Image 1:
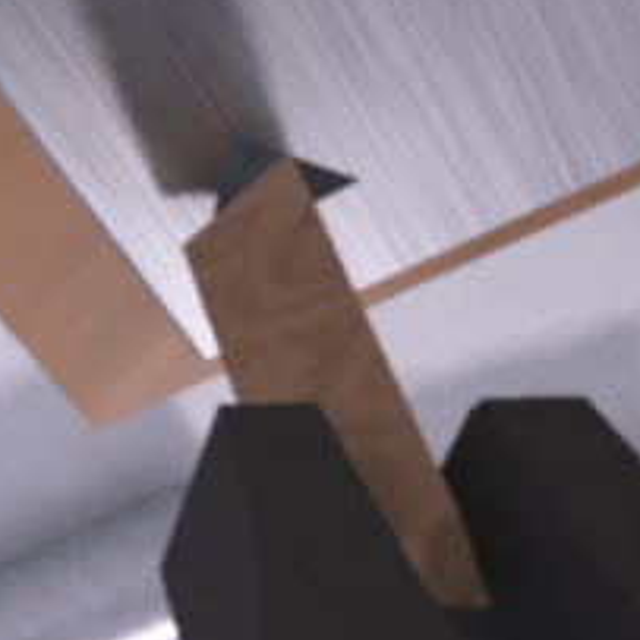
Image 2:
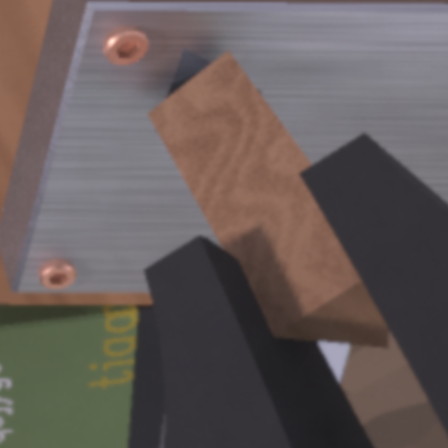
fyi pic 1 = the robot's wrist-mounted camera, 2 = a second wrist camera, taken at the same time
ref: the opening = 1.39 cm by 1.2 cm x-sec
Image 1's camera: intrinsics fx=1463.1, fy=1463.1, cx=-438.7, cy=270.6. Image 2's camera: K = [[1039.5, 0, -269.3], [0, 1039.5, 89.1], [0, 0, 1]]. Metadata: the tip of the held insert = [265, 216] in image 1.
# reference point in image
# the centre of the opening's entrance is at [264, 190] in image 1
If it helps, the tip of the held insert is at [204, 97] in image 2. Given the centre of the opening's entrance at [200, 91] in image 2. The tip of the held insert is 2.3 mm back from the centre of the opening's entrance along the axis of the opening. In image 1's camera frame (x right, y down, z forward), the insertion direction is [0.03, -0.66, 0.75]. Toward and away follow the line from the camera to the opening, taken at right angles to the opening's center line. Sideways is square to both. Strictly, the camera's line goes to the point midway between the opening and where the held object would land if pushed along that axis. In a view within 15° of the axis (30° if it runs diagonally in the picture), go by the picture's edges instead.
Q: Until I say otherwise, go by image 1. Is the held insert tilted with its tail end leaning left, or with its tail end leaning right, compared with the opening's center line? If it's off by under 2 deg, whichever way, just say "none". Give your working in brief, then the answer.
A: Tip at [265, 216]
30 mm back along its center line: [383, 494]
If it were straight, that would be at [405, 486]
The difference has a component of 23.8 px left
At about 15.55 px/mm, that's 23.8 / 15.55 = 1.5 mm
Its tail end leans asin(1.5 / 30) = 3° that way, so its tip points right
Answer: left
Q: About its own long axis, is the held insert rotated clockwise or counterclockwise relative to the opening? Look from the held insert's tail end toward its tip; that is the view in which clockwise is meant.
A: clockwise
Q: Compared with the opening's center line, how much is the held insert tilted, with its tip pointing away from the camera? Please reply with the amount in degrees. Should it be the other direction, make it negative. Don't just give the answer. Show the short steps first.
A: Tip at [265, 216]
30 mm back along its center line: [383, 494]
If it were straight, that would be at [405, 486]
The difference has a component of 0.7 px away from the camera
At about 8.6 px/mm, that's 0.7 / 8.6 = 0.1 mm
Its tail end leans asin(0.1 / 30) = 0° that way
Answer: 0
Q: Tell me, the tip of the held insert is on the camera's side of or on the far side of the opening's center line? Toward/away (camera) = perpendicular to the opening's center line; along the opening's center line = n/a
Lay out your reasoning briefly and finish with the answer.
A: Image 1: tip at [265, 216], opening at [264, 190]
Image 2: tip at [204, 97], opening at [200, 91]
Let g be the gap along the axis, d the offset away from image 1's camera, and s the offset to the right in image 1
s ≈ -0.9 mm
In image 1 it looks 2.0 mm out along the axis: 0.7 g + 0.72 d = 2.0
In image 2 it looks 0.8 mm out along the axis: 0.7 g - 0.47 d + 0.54 s = 0.8
Solving: g = 2.2 mm, d = 0.6 mm
Answer: far side
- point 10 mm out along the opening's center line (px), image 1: [305, 267]
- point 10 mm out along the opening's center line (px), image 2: [230, 143]
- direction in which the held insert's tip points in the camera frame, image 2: [-0.01, -0.57, 0.82]
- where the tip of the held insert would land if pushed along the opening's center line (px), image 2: [198, 86]
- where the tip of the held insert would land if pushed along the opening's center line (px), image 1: [256, 199]
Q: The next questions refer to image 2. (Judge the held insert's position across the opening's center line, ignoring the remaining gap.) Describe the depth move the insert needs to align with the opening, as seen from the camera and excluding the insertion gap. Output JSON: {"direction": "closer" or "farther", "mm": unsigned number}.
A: {"direction": "farther", "mm": 1.1}
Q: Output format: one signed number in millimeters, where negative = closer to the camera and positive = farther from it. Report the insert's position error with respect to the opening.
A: -1.1
